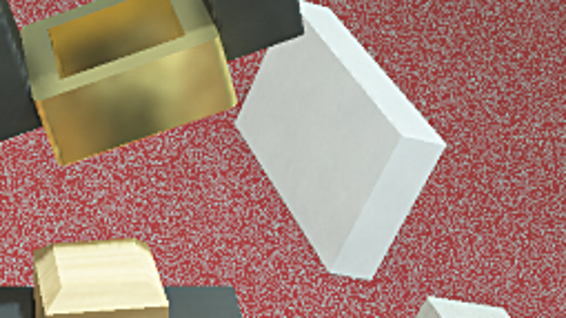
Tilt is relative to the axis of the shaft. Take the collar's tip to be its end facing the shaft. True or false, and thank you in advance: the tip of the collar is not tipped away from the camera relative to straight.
False
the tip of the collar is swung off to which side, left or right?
right
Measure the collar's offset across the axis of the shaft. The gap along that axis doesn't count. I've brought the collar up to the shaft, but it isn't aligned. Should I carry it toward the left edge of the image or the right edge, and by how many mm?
The left edge, 4 mm
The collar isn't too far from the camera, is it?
Yes, it is.
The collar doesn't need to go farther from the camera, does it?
No, it doesn't.
